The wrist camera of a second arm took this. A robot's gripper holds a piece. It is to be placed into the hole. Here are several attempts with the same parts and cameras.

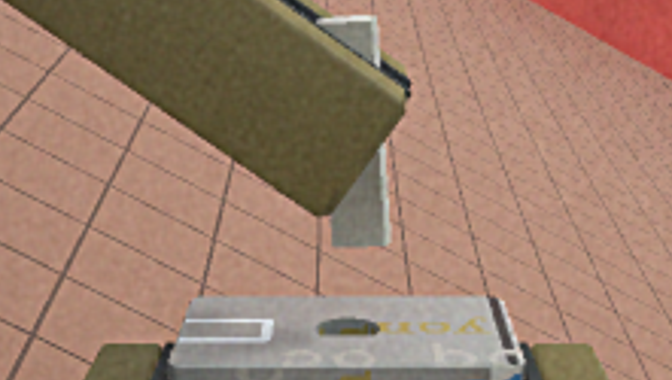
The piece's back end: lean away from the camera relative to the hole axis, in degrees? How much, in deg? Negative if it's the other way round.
0
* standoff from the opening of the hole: 10 mm

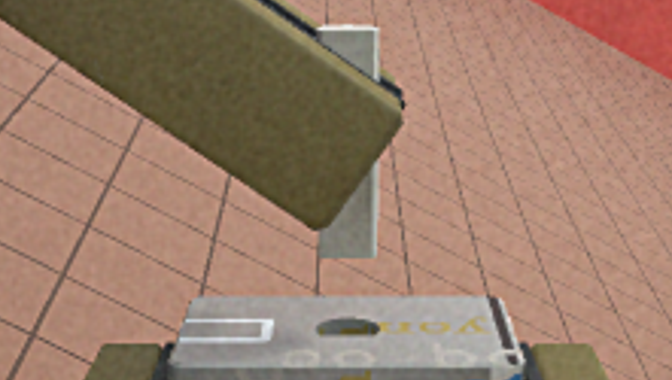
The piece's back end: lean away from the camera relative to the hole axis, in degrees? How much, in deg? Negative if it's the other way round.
0
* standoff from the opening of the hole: 9 mm

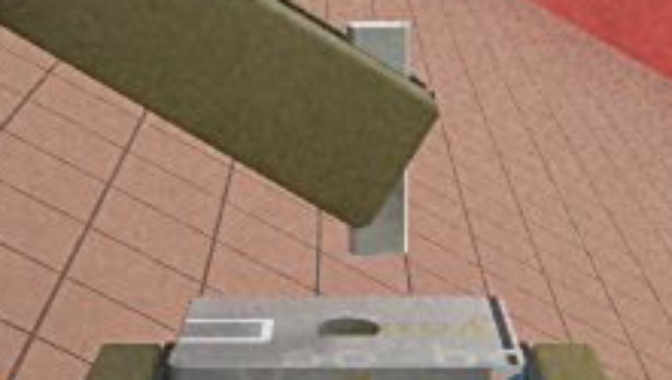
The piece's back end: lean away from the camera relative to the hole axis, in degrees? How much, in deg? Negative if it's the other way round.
0
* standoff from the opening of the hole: 10 mm

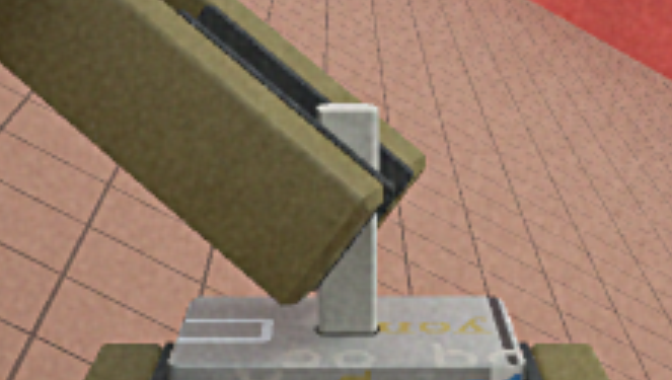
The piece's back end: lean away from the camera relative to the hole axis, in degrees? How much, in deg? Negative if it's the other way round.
0
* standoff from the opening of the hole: 0 mm

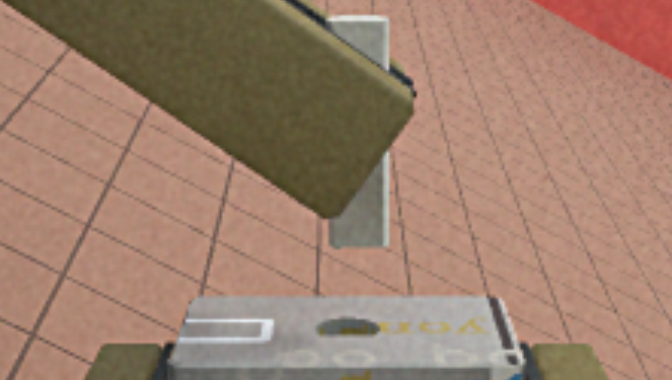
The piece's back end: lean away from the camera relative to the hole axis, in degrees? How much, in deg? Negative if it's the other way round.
0
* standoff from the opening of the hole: 10 mm

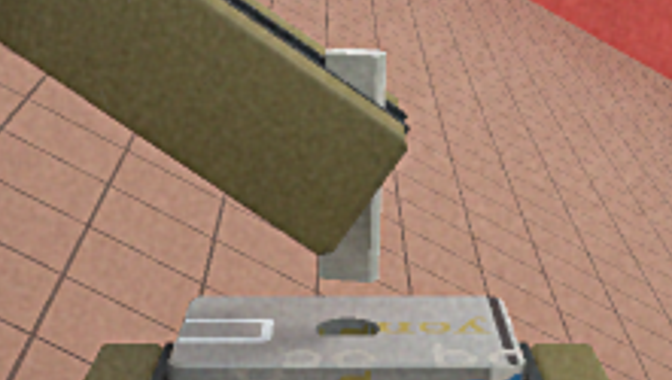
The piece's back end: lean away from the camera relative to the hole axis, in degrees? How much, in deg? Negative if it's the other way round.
+1
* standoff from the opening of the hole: 7 mm
